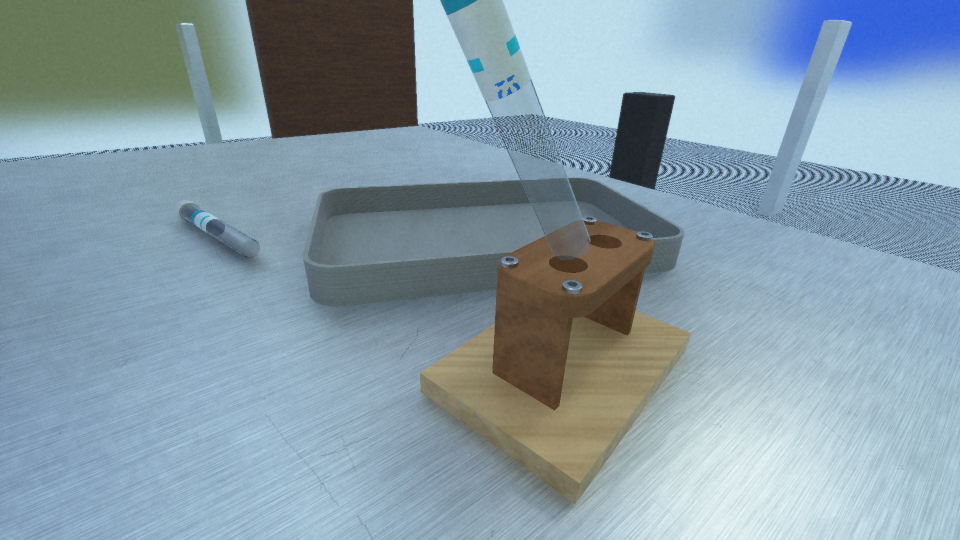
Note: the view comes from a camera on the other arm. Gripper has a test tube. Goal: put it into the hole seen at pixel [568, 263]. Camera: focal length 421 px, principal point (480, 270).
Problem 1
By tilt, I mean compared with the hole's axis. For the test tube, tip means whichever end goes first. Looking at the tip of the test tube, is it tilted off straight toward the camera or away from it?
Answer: Away

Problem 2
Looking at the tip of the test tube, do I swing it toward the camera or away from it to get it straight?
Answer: Toward

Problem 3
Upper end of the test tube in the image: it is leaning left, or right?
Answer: left

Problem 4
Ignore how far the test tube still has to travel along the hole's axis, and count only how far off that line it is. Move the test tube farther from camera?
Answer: Yes

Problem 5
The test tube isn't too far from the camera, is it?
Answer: No, it isn't.

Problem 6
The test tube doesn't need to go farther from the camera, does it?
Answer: Yes, it does.
